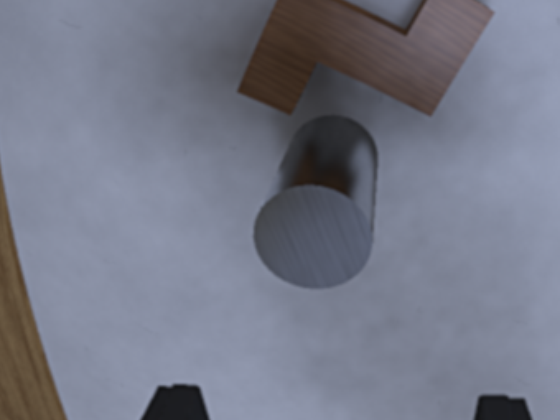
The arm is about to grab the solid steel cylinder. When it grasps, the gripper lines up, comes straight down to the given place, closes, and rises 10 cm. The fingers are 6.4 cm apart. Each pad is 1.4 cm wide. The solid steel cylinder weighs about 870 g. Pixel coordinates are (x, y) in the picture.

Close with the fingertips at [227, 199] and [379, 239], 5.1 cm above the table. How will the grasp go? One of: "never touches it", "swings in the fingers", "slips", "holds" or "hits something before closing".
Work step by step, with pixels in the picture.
Way in: clear.
The fingers overlap it by 2.7 cm from their tips.
Width at the pads: 4.3 cm
Once gripped, the pads press on it head-on.
Weight: about 870 g
Center of mass: [323, 192], 0.8 cm horizontally from the middle of where it's gripped
The pads can hold that.
Answer: holds
